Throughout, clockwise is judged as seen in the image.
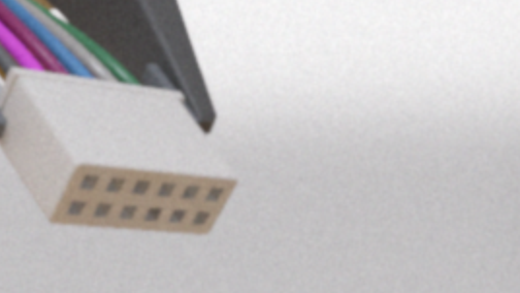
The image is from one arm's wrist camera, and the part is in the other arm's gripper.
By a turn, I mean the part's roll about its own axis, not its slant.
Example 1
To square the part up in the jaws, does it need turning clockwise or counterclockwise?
counterclockwise

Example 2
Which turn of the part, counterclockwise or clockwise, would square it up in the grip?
counterclockwise

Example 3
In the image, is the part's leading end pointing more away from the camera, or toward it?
toward
